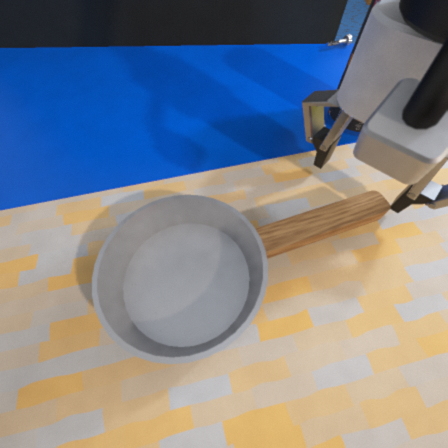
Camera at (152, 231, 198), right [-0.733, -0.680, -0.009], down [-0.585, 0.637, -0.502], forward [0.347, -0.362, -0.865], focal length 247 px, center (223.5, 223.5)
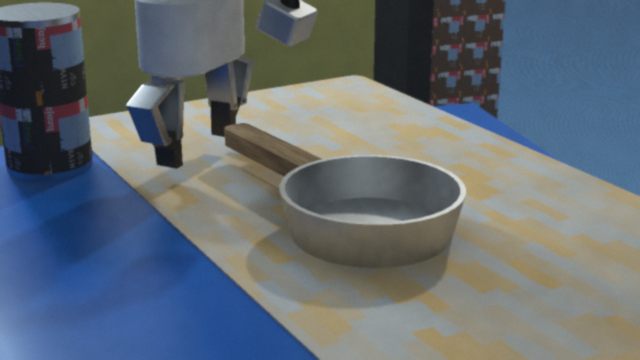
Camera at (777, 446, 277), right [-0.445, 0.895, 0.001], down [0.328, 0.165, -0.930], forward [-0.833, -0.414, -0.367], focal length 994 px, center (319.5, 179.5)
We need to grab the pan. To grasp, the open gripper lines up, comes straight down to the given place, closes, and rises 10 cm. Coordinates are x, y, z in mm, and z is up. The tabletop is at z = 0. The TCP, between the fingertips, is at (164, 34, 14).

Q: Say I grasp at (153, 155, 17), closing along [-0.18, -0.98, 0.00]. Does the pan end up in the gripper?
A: No.
